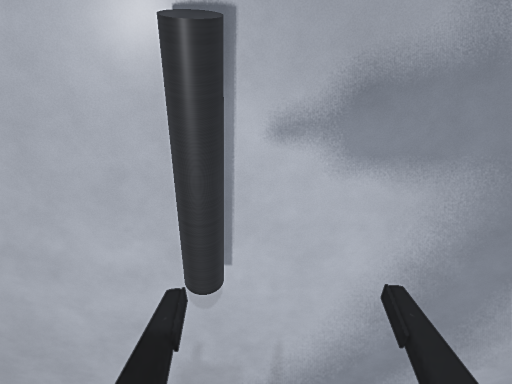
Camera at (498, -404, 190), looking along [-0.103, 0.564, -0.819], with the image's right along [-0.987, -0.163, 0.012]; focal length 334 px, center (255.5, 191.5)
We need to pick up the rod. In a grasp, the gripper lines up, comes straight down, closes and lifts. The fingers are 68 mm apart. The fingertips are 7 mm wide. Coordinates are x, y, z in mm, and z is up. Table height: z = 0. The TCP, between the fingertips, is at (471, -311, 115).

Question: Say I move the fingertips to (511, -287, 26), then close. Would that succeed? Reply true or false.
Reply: false

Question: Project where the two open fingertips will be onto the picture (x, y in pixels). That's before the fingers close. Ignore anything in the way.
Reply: (141, 190) and (255, 189)

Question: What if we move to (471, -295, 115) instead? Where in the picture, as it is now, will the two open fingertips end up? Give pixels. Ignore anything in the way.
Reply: (184, 321) and (365, 318)

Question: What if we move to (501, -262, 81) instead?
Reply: (134, 295) and (268, 293)
